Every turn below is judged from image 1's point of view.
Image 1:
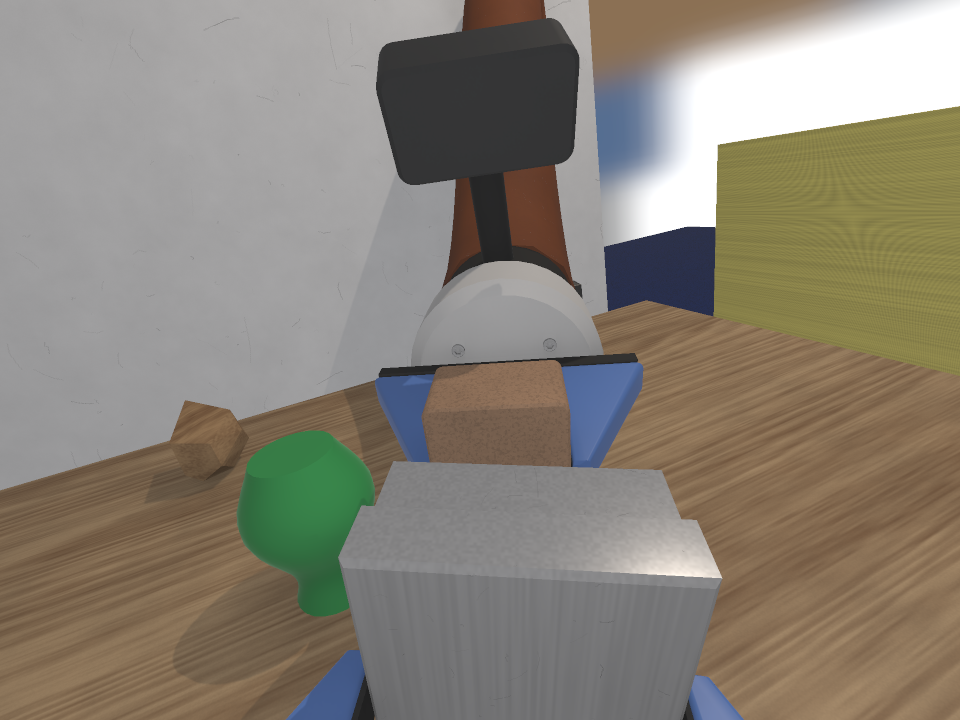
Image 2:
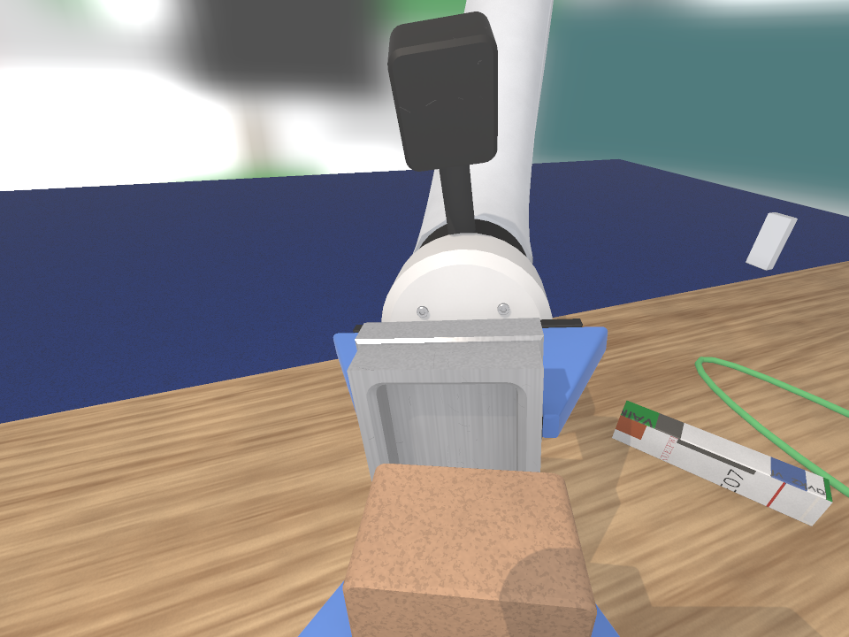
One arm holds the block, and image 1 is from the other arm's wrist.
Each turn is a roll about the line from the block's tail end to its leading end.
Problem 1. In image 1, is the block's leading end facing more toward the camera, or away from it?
Toward
